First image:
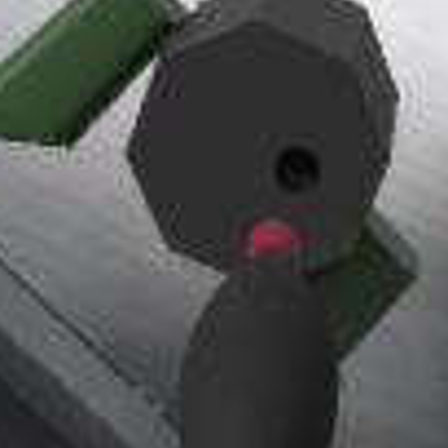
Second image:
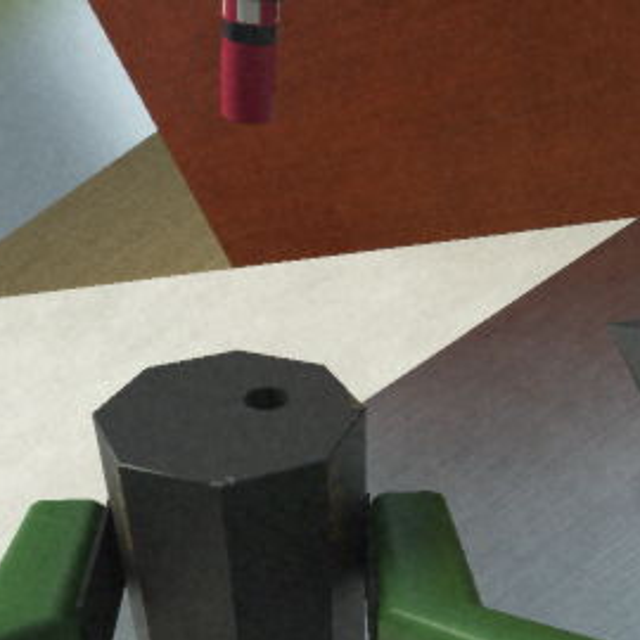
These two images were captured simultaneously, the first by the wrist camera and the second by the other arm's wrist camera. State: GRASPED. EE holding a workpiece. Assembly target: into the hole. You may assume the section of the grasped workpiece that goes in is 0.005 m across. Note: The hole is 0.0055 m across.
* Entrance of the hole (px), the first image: (297, 170)
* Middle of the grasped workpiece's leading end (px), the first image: (274, 243)
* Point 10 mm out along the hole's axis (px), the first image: (290, 192)
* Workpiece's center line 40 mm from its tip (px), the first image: (255, 431)
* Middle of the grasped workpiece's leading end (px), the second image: (247, 116)
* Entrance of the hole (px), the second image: (267, 398)
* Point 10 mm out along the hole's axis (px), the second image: (261, 316)
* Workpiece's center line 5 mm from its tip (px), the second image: (249, 59)
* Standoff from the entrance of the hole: 30 mm
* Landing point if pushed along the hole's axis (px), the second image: (266, 397)
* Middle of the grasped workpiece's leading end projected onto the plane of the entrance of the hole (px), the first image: (297, 169)

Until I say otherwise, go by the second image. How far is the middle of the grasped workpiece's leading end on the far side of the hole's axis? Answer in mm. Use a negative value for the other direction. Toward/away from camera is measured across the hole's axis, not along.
0

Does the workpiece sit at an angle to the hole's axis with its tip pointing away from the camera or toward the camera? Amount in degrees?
Away, 3 degrees

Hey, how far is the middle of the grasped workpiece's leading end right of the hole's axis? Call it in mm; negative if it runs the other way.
0
